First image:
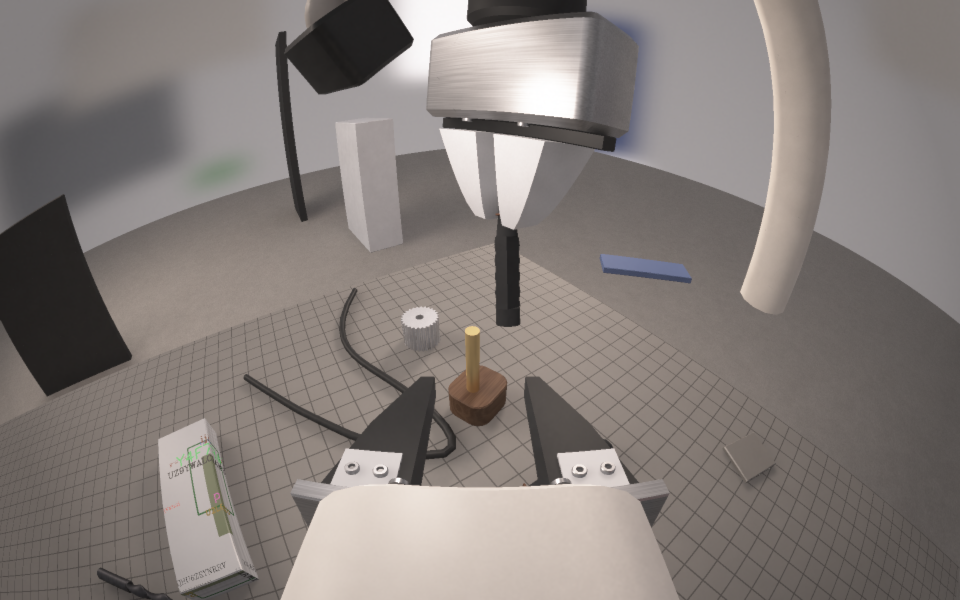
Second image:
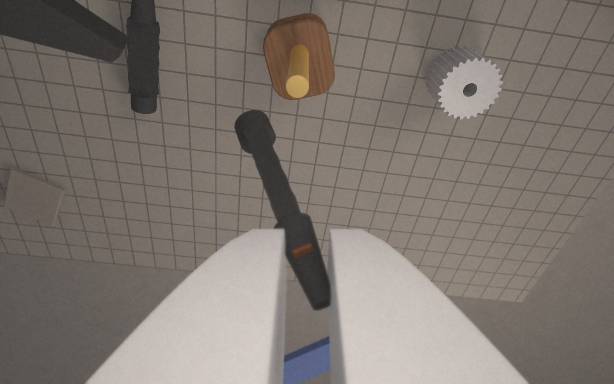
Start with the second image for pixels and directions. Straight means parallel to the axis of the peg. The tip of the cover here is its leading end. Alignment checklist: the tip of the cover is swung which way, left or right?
left

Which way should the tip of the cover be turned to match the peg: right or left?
Right

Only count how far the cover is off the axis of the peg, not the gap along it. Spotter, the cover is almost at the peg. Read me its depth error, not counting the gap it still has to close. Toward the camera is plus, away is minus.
-13.5 mm

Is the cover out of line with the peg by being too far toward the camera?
No

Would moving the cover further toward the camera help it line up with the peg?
Yes

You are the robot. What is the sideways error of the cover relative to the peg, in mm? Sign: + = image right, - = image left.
-12.7 mm

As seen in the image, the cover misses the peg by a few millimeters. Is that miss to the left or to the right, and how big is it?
To the left, 12.7 mm

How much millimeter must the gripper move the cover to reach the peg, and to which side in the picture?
12.7 mm to the right

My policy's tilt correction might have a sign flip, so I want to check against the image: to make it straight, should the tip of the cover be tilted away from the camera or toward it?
The tip should be tilted away from the camera.
